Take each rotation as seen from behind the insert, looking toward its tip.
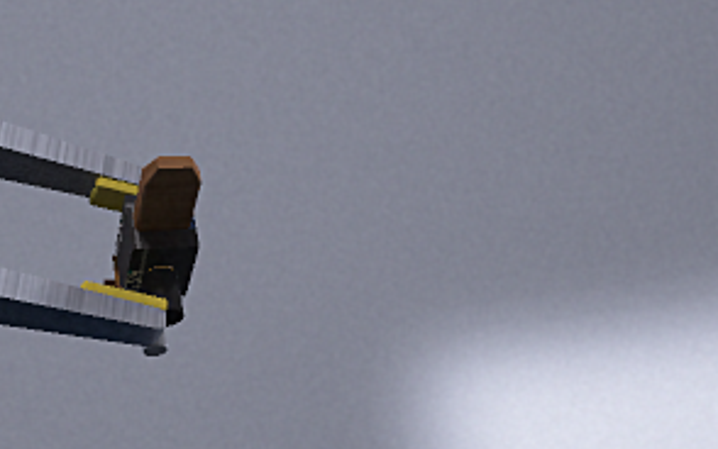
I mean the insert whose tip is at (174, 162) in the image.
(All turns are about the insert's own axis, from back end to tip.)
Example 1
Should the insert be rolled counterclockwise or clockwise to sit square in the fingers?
counterclockwise

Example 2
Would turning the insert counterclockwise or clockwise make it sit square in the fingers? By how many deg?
12° counterclockwise
